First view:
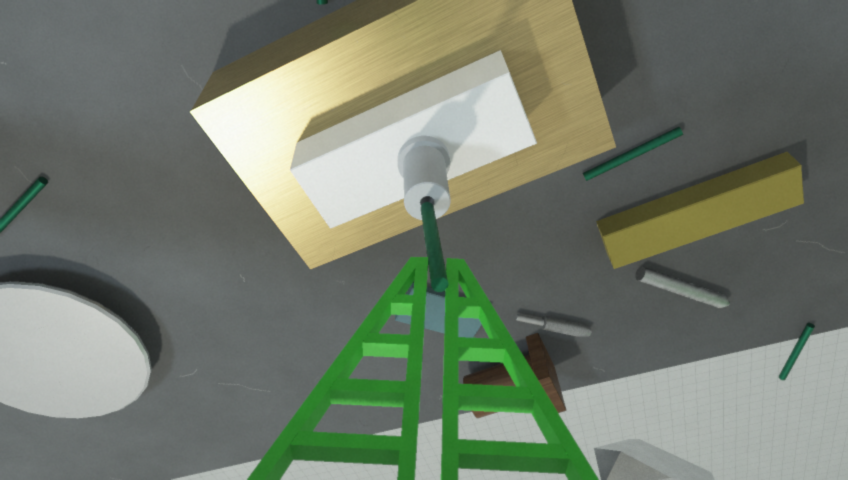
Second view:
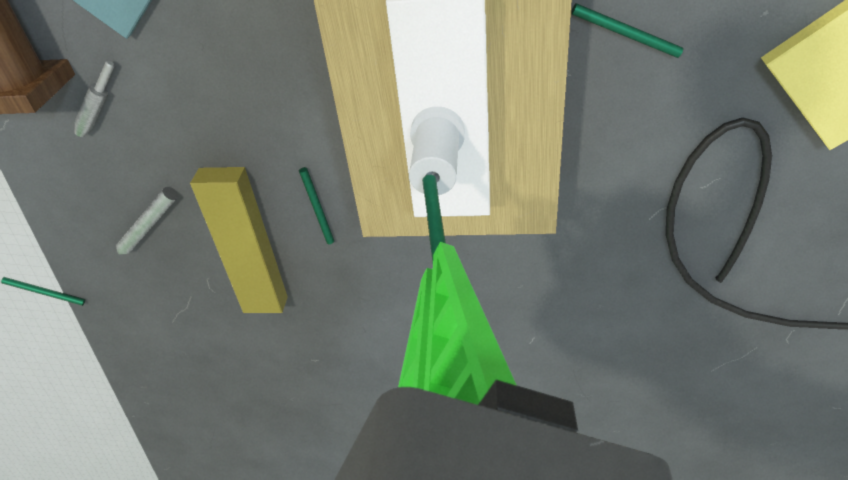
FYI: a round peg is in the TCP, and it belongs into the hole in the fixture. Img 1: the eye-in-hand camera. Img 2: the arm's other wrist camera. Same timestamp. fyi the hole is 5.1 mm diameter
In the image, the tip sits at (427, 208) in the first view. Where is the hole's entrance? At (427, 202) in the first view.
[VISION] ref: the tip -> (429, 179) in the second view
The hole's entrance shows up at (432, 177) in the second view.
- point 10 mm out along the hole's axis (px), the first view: (428, 218)
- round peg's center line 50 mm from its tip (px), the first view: (439, 282)
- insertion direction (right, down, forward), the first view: [-0.05, -0.61, 0.79]
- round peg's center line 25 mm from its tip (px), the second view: (436, 233)
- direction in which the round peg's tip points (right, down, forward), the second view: [-0.09, -0.72, 0.69]
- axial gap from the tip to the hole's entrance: 2 mm
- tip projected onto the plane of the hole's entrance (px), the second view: (429, 176)
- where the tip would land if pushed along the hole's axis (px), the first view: (426, 204)

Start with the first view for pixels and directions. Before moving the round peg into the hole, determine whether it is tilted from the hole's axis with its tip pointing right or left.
left

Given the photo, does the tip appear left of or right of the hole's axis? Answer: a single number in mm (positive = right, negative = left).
0

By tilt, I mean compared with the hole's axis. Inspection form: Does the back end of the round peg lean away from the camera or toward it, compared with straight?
The back end leans 10° toward the camera.

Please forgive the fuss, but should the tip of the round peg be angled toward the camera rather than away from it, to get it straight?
Yes

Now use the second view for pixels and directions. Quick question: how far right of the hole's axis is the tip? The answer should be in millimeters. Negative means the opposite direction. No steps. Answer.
-1

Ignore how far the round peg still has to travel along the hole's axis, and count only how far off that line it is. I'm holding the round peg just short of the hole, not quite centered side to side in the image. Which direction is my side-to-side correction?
Rightward.
